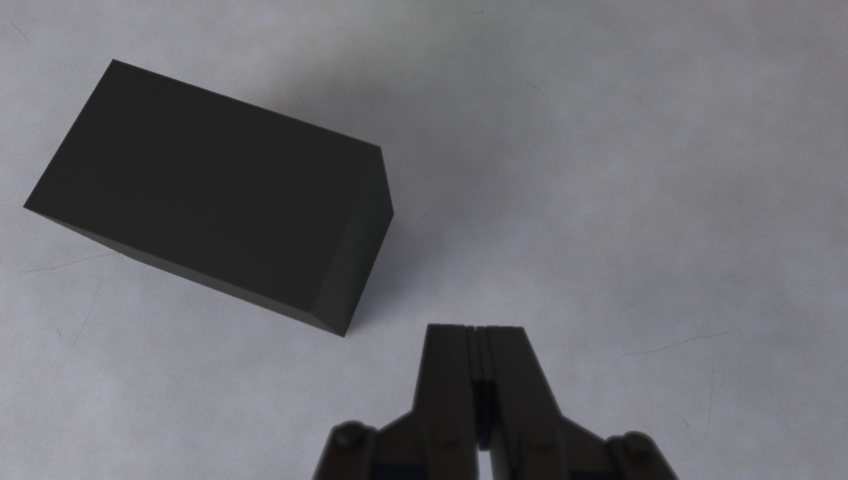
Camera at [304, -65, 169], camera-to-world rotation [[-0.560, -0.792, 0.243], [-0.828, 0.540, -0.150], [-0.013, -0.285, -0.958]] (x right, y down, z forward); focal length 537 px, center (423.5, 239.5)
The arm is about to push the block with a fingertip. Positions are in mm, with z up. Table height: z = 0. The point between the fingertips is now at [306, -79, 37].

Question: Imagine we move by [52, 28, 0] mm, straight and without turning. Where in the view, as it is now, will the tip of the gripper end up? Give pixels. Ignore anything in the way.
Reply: [266, 250]

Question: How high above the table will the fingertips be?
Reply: 37 mm

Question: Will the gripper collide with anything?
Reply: Yes.
